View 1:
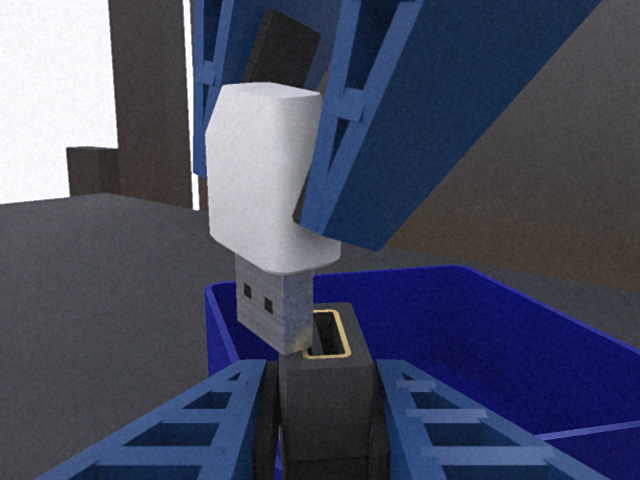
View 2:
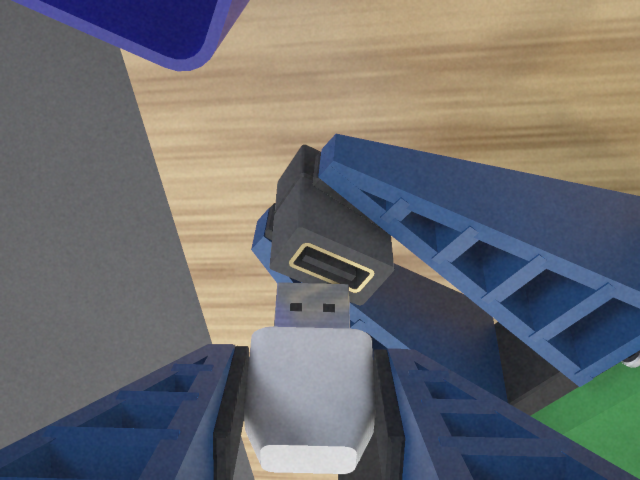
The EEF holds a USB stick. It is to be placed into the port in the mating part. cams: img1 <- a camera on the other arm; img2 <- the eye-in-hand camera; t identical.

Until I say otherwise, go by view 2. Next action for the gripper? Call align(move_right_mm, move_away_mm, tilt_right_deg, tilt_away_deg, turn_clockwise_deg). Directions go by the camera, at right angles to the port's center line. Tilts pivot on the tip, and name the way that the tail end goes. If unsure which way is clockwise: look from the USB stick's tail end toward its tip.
align(3.1, -5.4, 0, 0, 28)
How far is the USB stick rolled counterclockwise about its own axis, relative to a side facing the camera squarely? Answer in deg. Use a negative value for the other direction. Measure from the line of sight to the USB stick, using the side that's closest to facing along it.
0
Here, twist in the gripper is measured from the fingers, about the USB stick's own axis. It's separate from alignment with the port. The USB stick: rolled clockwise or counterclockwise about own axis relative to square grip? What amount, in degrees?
0°
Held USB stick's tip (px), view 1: [273, 333]
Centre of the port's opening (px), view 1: [321, 332]
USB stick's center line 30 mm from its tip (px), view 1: [269, 102]
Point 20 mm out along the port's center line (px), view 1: [322, 186]
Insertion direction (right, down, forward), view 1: [-0.01, 0.94, 0.34]
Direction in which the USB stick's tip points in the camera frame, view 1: [-0.01, 0.94, 0.34]
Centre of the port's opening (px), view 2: [331, 268]
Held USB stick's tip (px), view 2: [312, 291]
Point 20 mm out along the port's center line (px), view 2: [332, 366]
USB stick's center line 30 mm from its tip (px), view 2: [308, 449]
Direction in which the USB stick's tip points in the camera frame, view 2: [0.01, -0.67, 0.74]
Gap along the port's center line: 0.0001 m
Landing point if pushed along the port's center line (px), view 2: [312, 291]
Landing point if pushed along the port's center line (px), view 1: [273, 334]
